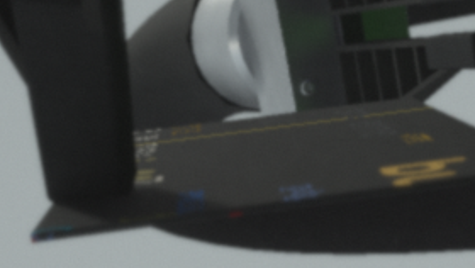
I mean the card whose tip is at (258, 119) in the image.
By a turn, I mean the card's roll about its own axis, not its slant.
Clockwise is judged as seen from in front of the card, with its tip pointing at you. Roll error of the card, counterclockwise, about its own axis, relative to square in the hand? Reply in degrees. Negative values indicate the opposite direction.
-14

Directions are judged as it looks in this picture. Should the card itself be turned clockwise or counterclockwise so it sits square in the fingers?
Clockwise

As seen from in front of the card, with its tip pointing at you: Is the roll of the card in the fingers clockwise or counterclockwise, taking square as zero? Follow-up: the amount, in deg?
14 degrees clockwise

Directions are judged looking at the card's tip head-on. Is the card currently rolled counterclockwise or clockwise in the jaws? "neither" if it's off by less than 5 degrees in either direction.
Clockwise
